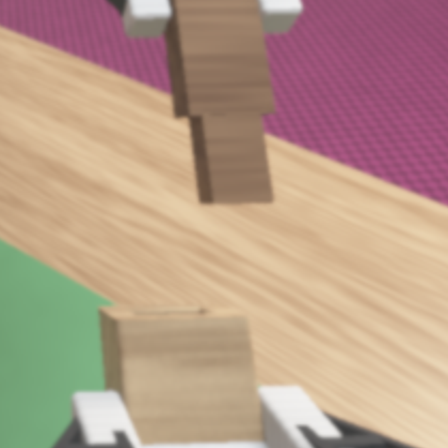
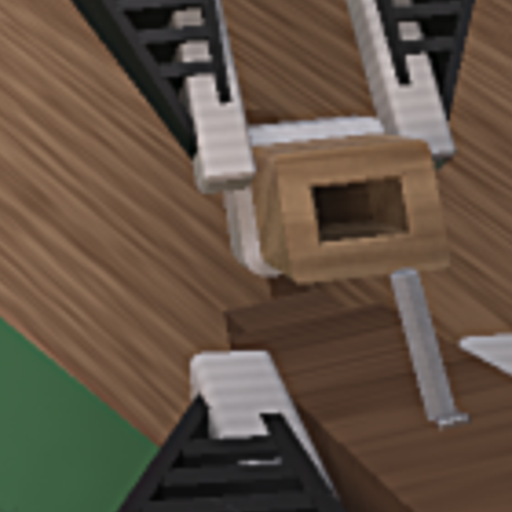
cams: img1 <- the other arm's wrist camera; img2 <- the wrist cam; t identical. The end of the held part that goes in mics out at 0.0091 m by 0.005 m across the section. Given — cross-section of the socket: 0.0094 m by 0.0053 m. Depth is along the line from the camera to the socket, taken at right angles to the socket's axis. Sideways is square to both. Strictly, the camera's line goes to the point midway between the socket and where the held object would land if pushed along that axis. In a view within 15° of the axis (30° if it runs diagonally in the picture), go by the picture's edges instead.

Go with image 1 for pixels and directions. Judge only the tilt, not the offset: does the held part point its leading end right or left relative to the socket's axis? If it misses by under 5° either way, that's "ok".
ok

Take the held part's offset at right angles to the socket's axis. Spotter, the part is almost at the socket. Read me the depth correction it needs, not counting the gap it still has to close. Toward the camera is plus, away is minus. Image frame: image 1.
+11.3 mm

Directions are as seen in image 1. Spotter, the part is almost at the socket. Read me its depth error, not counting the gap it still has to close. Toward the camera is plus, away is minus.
-11.3 mm

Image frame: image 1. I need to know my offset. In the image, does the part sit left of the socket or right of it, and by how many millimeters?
Right of it, 10.5 mm

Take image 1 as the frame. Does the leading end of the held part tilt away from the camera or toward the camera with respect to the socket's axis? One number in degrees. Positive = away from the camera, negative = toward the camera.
0

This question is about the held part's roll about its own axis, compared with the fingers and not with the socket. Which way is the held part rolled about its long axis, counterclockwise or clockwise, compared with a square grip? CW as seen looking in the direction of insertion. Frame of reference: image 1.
counterclockwise
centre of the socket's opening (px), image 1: (169, 311)
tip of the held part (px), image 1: (236, 203)
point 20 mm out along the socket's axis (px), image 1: (151, 153)
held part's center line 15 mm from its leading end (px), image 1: (221, 99)
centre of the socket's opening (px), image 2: (362, 210)
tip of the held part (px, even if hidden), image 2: (276, 328)
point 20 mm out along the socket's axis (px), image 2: (431, 235)
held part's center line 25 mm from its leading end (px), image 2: (359, 394)
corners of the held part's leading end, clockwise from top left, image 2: (224, 311), (314, 290), (328, 346), (237, 367)
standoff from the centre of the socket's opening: 12.9 mm
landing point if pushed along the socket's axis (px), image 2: (245, 304)
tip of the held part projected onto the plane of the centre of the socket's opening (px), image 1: (249, 300)
